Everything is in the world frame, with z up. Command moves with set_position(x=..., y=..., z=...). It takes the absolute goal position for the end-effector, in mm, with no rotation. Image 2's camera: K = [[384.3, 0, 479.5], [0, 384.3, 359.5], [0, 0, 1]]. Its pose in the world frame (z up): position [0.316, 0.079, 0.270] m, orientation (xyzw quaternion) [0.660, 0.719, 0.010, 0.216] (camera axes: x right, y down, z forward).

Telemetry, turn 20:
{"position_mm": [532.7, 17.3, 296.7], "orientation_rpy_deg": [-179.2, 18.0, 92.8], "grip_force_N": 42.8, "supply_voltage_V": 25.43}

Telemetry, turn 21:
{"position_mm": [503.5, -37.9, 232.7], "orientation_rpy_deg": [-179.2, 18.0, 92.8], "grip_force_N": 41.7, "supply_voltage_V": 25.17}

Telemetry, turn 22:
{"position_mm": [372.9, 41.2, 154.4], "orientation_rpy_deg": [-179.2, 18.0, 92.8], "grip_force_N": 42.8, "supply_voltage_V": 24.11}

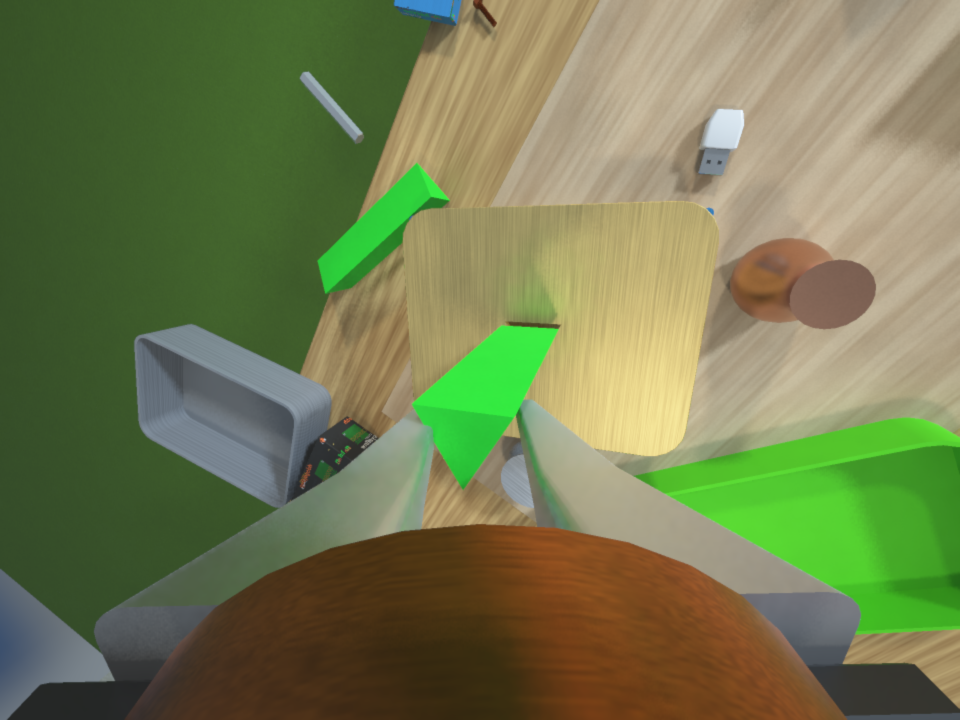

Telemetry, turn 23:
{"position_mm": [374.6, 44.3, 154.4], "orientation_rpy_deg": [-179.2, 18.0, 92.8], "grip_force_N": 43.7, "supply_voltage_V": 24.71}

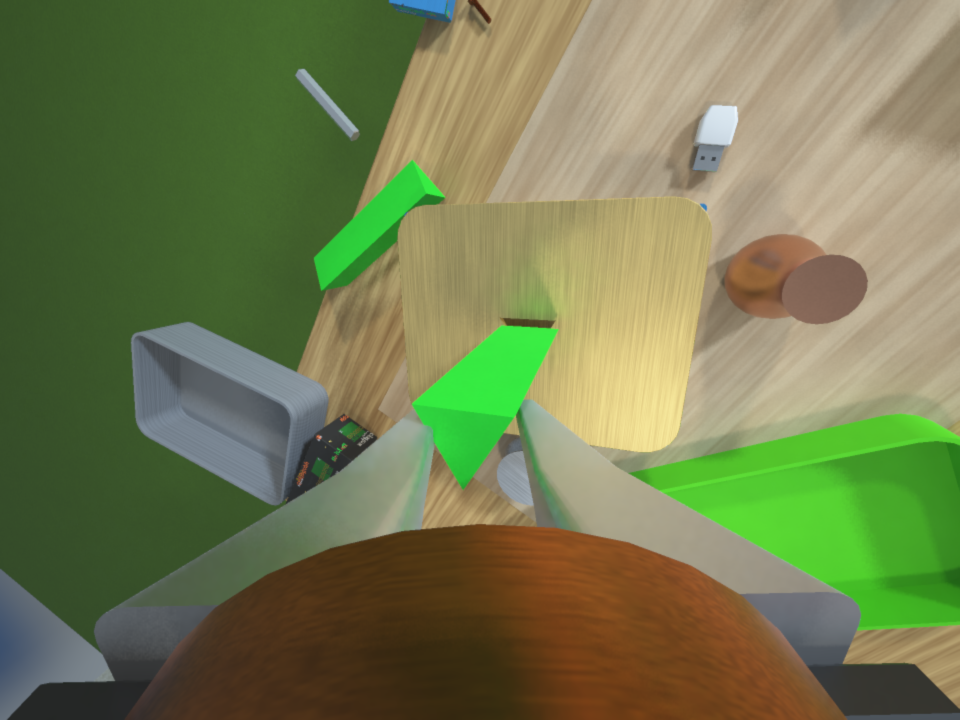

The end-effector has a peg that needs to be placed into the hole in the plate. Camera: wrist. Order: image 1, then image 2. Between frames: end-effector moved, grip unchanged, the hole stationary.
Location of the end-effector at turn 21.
[503.5, -37.9, 232.7]
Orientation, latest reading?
[-179.2, 18.0, 92.8]
